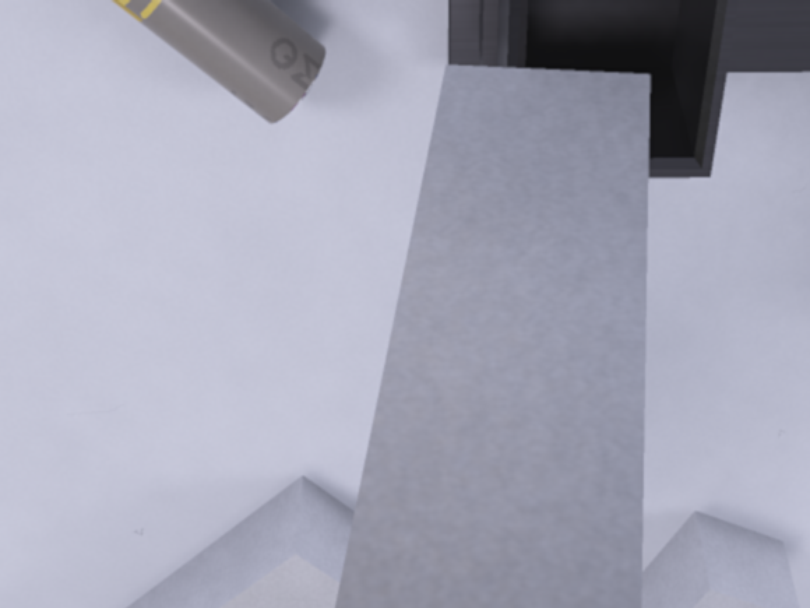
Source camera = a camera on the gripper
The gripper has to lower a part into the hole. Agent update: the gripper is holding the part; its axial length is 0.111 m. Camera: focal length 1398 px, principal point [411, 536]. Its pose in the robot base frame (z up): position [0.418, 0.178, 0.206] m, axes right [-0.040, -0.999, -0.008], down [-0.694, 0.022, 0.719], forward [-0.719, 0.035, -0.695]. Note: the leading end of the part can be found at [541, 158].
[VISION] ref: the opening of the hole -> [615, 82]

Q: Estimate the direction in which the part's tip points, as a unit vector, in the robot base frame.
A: [0.03, -0.11, -0.99]
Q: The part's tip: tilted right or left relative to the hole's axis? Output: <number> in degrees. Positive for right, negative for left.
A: +7
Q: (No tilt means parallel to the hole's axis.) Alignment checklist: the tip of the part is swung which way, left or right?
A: right
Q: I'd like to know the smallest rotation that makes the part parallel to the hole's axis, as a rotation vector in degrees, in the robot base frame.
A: [7, 2, 0]
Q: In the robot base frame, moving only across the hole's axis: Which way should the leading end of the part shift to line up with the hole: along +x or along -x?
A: -x
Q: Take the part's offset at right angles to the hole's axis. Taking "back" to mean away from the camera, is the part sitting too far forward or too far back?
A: too far forward
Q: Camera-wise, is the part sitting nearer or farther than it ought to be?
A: nearer
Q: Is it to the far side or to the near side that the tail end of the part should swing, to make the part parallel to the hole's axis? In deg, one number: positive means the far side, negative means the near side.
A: -1
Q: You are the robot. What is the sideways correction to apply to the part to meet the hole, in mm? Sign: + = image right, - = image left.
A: +9.9 mm
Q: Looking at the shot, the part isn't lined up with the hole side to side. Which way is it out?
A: Left
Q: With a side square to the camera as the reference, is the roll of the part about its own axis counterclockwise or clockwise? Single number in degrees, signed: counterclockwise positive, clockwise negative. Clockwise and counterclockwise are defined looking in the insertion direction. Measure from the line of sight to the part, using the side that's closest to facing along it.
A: +2
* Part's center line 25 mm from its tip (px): [527, 295]
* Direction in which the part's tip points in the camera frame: [0.12, -0.74, 0.66]
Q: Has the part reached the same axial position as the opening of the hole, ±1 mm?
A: No
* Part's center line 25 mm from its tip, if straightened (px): [555, 289]
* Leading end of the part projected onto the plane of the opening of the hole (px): [533, 78]
